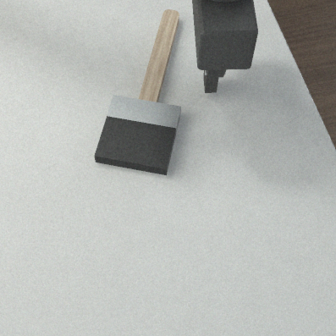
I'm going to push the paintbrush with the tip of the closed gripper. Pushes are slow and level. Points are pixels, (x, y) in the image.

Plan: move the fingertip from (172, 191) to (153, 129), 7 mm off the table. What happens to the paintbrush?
It slides along with almost no turn.

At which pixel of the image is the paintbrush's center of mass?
(146, 105)
